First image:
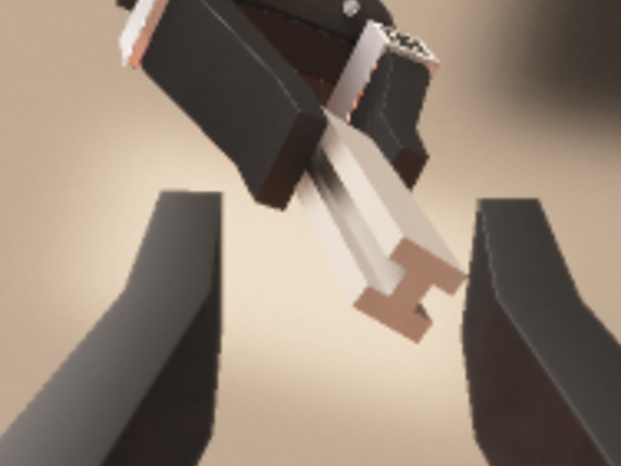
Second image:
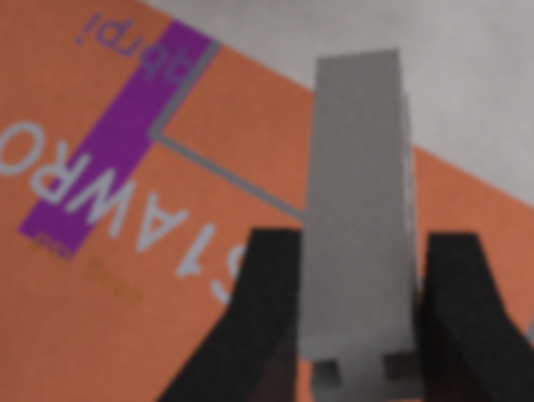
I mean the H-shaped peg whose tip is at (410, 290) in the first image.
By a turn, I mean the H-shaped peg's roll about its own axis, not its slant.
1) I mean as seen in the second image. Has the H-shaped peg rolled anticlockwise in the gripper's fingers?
Yes

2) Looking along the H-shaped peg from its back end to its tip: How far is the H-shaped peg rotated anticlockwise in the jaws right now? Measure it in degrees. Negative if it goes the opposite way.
12
